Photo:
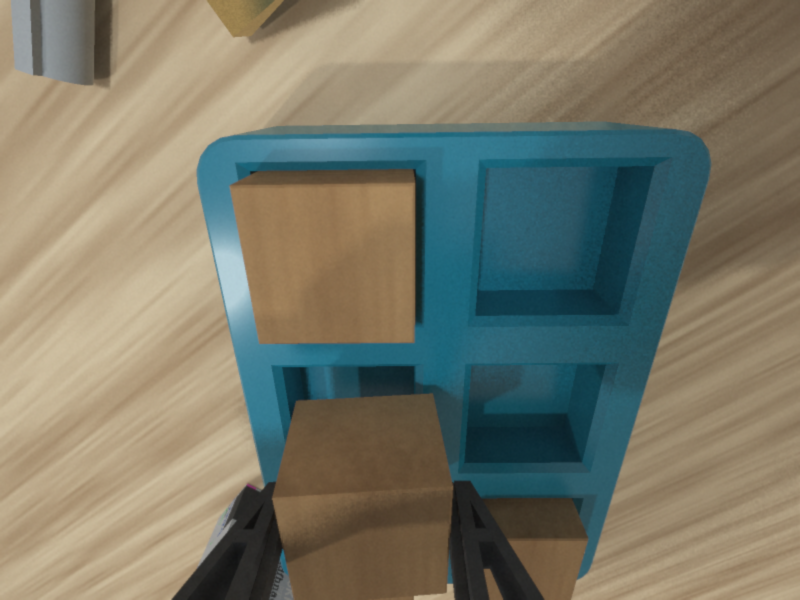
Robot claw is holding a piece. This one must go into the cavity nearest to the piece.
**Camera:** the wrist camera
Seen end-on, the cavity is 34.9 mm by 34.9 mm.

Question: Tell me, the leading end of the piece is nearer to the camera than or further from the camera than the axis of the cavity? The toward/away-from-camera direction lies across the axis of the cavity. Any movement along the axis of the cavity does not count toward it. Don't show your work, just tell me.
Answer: Further
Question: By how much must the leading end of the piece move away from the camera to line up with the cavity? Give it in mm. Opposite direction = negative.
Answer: -2.3
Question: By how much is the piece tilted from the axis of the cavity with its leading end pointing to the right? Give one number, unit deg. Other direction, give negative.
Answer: -4.0
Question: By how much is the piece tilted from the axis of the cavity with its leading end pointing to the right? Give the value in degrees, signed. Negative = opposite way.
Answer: -4.0
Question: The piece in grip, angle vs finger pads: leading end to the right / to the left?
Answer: Left
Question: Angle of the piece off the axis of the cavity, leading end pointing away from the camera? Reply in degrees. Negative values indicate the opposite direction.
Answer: 0.8
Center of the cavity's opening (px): (351, 423)
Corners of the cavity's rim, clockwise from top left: (279, 371), (415, 370), (415, 468), (296, 469)
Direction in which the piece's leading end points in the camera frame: [-0.07, -0.43, 0.90]
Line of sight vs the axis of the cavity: 42.8°
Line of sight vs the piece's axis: 45.0°
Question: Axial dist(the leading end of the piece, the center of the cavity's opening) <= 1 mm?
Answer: No
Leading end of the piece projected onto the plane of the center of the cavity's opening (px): (369, 431)
